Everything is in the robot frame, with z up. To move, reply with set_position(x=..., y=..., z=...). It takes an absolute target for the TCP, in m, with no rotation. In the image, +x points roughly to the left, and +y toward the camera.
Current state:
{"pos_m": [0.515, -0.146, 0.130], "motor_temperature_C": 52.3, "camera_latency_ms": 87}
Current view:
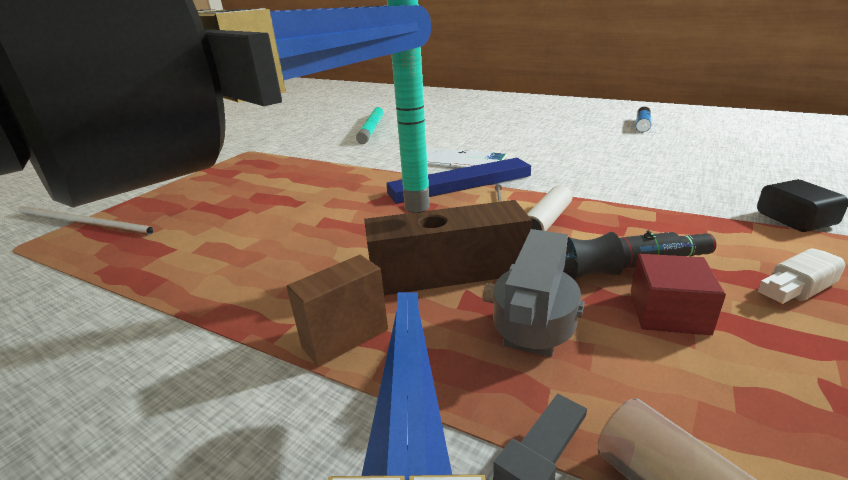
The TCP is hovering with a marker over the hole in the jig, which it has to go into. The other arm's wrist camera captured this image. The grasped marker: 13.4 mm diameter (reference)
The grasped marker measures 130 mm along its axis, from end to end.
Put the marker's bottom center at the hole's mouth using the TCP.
set_position(x=0.507, y=-0.144, z=0.123)
